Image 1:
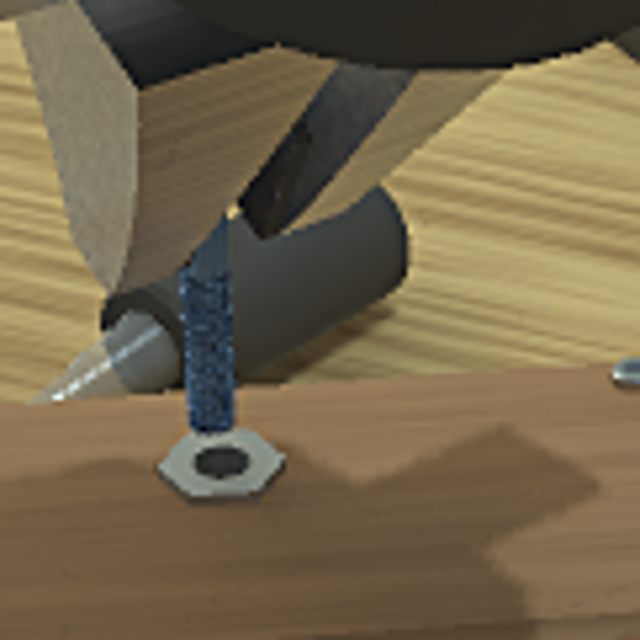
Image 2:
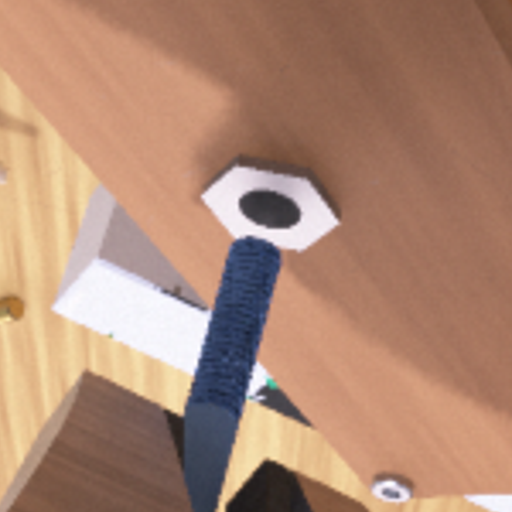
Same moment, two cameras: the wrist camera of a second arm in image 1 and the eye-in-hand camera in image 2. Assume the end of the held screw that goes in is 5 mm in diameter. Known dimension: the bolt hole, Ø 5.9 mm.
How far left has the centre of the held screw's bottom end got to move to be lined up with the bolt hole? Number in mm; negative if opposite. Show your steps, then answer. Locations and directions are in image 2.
Tip at [256, 251], bolt hole at [269, 209]
Gap along the axis ≈ 4.1 mm
Pushed straight in, it lands at [266, 215]
Its miss has a component of 1.7 px left
Scale that way ≈ 10.97 px/mm
Offset = 1.7 / 10.97 = 0.2 mm
Final answer: -0.2

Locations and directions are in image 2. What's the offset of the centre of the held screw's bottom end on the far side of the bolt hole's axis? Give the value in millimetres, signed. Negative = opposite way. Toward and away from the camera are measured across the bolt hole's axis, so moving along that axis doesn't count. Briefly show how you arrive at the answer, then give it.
Image 2: tip at [256, 251], bolt hole at [269, 209]
Image 1: tip at [212, 423], bolt hole at [221, 462]
Let g be the gap along the axis, d the offset away from image 2's camera, and s the offset to the right in image 2
s ≈ -0.2 mm
In image 2 it looks 3.9 mm out along the axis: 0.82 g + 0.57 d = 3.9
In image 1 it looks -0.7 mm across the axis (right is positive): -0.81 d - 0.59 s = -0.7
Solving: g = 4.1 mm, d = 1.0 mm
Final answer: 1.0

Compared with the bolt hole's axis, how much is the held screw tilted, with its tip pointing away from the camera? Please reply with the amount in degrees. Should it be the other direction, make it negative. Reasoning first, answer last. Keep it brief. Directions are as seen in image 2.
If it were straight, the held screw would be seen about 56° from end-on
It's seen about 56° from end-on
Its back end leans 56 - 56 = 0°
Final answer: 0
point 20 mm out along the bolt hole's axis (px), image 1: [212, 285]
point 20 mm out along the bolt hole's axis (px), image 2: [219, 396]
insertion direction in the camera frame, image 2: [0.23, -0.82, 0.52]
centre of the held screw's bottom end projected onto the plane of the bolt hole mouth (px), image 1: [214, 458]
